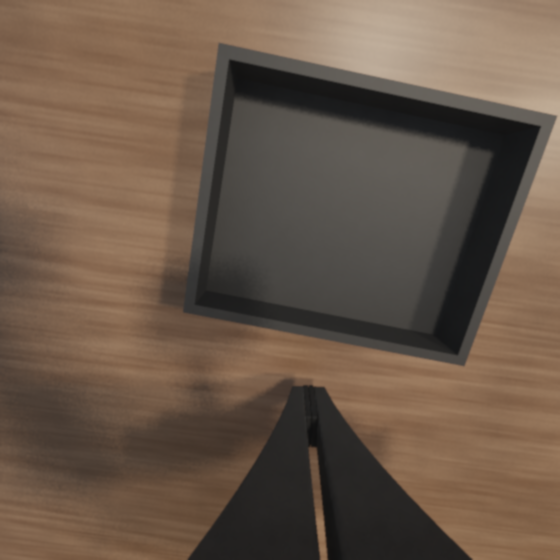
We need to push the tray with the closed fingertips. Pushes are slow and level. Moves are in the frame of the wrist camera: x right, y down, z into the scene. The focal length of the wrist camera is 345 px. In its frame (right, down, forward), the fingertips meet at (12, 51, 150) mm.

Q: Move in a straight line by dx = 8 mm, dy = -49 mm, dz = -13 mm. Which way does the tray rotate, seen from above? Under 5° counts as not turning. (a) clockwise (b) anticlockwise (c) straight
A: c
